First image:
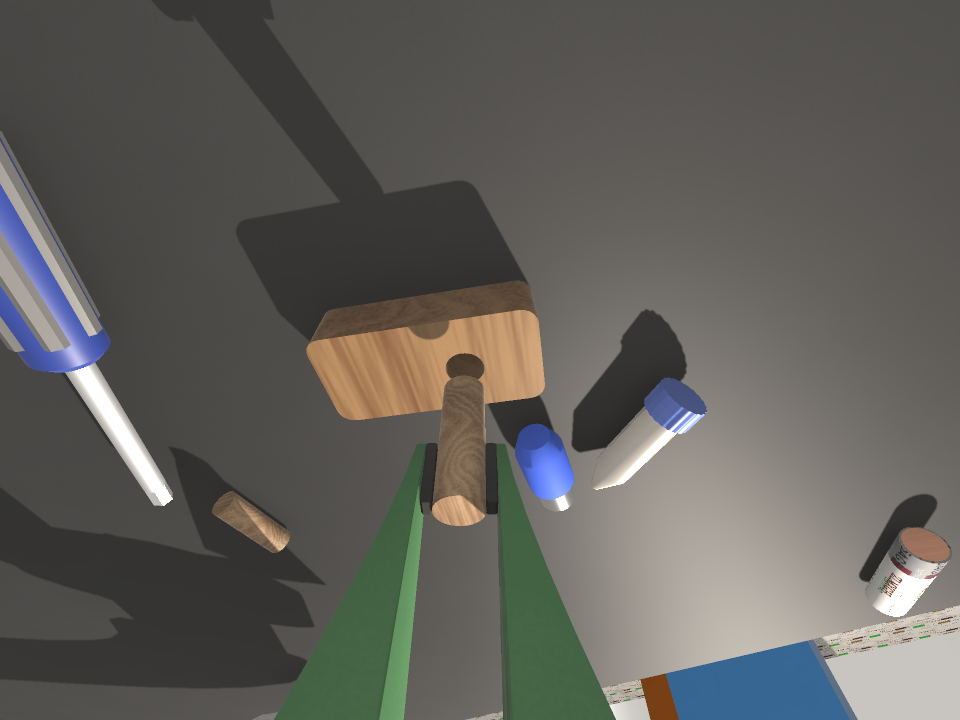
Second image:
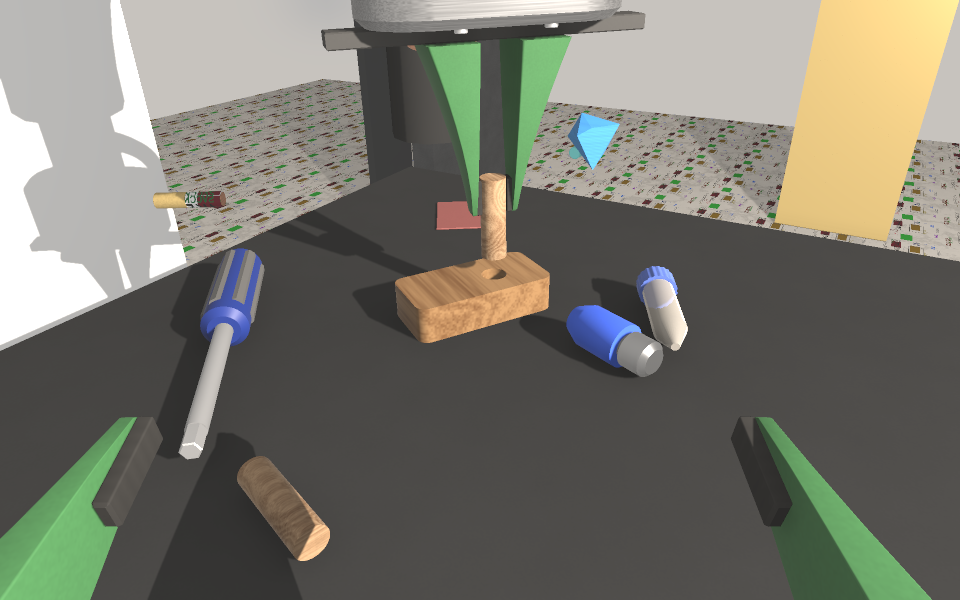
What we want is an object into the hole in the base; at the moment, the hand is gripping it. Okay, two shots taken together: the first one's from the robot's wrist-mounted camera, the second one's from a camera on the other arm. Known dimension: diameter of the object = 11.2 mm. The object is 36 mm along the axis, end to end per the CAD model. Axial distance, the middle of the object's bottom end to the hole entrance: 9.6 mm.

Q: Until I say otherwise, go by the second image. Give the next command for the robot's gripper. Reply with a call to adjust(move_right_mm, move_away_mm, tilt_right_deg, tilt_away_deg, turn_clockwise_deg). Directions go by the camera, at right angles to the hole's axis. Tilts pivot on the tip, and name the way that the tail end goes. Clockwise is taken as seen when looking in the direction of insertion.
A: adjust(-0.1, 0.0, 0, 0, 0)
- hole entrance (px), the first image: [464, 368]
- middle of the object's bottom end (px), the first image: [464, 391]
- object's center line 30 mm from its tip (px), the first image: [460, 484]
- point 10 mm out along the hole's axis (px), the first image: [464, 391]
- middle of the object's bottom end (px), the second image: [493, 255]
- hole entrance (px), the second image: [493, 274]
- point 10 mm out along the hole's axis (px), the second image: [493, 254]
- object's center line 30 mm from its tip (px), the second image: [492, 191]
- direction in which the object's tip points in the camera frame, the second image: [0.03, 0.88, 0.47]
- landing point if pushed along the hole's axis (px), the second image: [494, 274]
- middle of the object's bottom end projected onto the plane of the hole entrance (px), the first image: [465, 368]

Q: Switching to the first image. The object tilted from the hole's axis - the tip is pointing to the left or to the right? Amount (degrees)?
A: 0°
